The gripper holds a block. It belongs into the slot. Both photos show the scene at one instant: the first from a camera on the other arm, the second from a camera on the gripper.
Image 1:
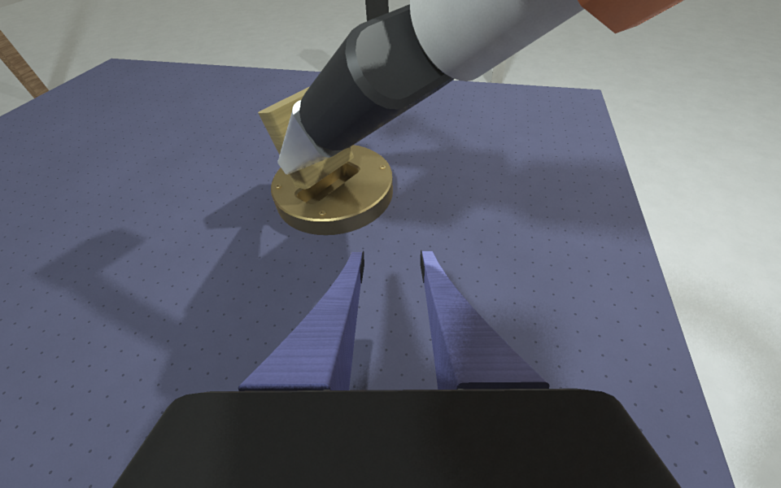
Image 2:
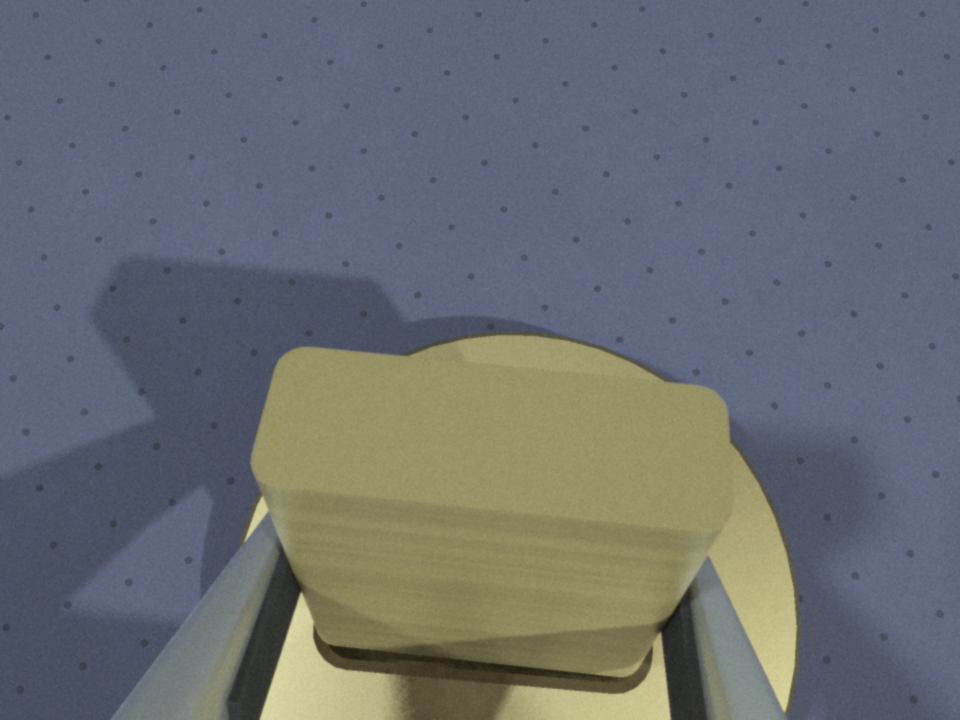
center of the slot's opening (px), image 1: (328, 180)
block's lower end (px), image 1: (325, 171)
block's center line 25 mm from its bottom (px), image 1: (314, 145)
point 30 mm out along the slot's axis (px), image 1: (322, 153)
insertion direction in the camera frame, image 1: [0.04, 0.65, 0.75]
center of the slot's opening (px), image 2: (484, 607)
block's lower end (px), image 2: (481, 605)
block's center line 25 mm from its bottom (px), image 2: (485, 554)
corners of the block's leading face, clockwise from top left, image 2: (334, 536), (641, 569), (641, 679), (312, 643)
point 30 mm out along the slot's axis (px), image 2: (485, 604)
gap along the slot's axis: 11.6 mm
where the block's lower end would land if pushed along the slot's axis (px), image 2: (481, 605)
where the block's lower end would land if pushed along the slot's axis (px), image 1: (327, 181)

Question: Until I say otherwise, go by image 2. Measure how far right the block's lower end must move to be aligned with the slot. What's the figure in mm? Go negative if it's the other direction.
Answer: 0.6

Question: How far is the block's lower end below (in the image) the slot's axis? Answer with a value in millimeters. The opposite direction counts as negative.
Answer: -0.3

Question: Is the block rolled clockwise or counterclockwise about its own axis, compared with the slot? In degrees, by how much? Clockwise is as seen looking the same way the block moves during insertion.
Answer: 1 degree clockwise

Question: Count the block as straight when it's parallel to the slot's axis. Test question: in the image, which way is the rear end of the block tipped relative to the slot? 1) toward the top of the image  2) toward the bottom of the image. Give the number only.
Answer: 1

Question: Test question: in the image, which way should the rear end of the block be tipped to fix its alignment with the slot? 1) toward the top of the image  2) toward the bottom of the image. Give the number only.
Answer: 2

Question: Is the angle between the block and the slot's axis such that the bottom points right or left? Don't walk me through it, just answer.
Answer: left

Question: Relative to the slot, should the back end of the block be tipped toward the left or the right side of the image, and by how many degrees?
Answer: Toward the left side, 2 degrees

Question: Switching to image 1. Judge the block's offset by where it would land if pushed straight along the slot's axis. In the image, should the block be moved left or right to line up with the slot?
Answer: Right

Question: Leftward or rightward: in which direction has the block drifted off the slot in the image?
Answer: Leftward

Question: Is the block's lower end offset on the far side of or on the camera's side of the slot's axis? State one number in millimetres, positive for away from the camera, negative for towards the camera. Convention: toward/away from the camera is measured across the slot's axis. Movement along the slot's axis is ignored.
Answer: -0.2
